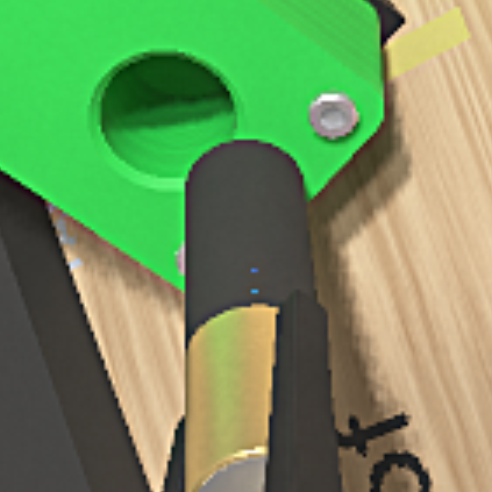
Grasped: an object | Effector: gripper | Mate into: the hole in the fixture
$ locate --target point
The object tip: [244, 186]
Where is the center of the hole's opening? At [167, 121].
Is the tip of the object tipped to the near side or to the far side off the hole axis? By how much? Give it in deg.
Near side, 6 degrees
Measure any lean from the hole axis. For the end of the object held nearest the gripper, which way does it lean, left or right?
right
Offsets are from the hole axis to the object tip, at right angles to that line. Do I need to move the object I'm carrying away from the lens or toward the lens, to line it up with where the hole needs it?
I need to move it toward the lens.
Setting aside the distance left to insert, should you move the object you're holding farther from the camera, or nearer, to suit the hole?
Nearer
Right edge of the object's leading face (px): [303, 192]
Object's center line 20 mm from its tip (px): [251, 295]
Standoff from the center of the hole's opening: 1 mm
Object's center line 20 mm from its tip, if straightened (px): [233, 278]
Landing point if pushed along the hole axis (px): [245, 182]
